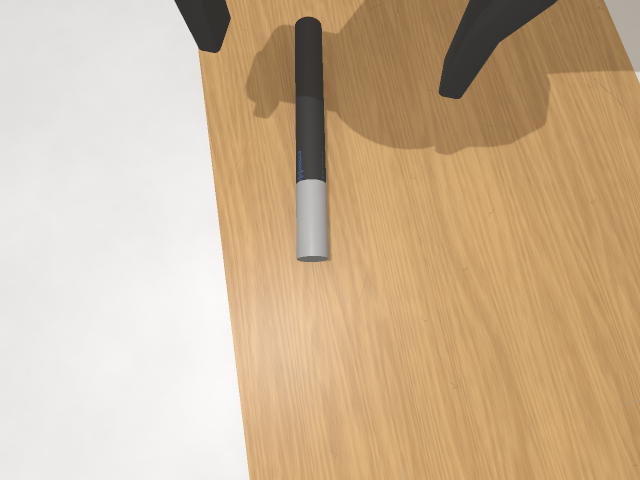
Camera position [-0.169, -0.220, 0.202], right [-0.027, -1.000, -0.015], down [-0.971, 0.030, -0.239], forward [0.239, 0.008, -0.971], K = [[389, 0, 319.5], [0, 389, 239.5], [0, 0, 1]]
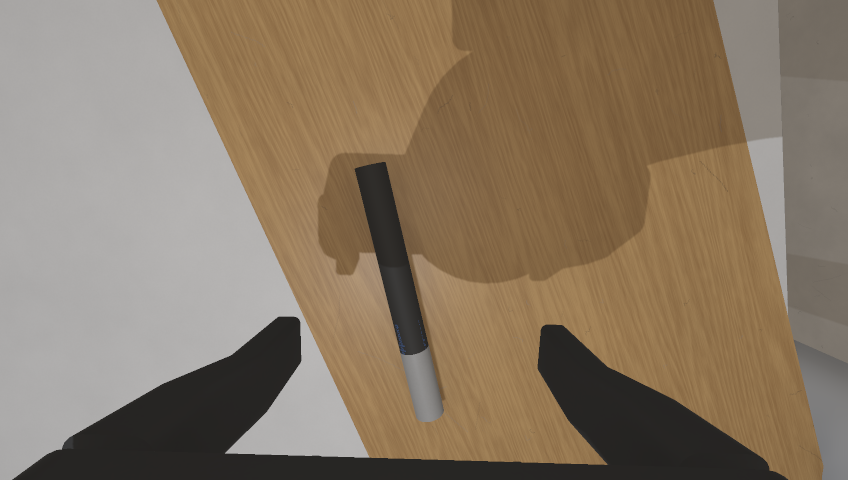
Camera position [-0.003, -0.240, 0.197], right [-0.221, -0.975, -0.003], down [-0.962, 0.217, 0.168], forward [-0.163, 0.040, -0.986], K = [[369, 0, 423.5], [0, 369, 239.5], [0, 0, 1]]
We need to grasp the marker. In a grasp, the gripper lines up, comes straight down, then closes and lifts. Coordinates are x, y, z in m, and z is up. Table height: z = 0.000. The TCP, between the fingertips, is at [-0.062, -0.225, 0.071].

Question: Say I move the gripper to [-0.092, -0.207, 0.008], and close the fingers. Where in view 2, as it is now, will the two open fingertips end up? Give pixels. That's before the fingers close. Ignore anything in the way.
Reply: [322, 349] and [480, 354]

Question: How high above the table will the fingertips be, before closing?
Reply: 0.008 m

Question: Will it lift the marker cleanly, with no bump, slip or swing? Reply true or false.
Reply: true
